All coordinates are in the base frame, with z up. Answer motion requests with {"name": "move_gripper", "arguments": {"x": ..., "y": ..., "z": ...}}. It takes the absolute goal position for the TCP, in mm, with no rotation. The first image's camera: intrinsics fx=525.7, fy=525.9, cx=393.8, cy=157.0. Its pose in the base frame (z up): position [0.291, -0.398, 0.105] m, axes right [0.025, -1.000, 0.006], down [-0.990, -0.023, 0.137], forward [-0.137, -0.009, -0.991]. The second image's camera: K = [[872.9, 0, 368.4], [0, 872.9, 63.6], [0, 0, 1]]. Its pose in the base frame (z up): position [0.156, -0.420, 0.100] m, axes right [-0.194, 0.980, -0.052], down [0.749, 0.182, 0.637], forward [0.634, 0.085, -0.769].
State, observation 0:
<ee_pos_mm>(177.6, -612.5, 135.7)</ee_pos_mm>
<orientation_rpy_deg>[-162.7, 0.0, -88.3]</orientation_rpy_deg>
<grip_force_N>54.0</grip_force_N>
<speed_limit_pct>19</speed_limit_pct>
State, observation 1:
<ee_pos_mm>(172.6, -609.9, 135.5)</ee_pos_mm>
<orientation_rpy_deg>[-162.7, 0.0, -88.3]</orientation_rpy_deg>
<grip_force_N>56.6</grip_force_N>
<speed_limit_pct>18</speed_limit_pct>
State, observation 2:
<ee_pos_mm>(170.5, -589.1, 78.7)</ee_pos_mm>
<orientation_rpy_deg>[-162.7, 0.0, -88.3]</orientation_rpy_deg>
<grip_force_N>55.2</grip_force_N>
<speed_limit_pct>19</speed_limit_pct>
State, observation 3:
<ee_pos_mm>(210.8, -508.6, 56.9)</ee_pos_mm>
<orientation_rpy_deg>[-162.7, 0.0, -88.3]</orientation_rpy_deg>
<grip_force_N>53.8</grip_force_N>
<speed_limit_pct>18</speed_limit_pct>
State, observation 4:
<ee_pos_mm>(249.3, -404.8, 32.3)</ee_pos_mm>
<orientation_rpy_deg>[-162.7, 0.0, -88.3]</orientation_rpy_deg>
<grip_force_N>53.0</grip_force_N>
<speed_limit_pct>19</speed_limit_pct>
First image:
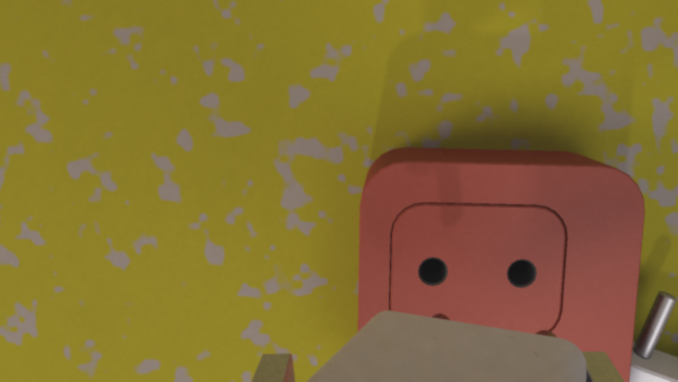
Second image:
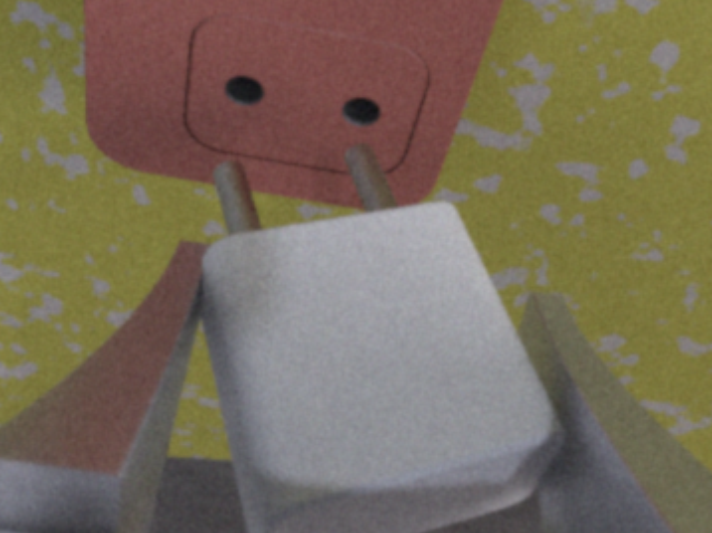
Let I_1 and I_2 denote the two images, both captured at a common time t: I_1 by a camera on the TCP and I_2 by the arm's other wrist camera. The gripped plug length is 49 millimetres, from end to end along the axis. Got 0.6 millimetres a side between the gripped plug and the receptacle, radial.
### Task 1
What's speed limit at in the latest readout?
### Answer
19%
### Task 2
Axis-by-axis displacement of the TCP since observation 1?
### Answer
(76.7, 205.1, -103.2)
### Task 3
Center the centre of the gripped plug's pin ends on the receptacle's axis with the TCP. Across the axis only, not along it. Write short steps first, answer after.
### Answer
Now at (249.3, -404.8, 32.3)
Move by (4.8, 0.0, 0.0)
x: 249.3 + 4.8 = 254.1
y: -404.8 + 0.0 = -404.8
z: 32.3 + 0.0 = 32.3
Final answer: {"name": "move_gripper", "arguments": {"x": 254.1, "y": -404.8, "z": 32.3}}
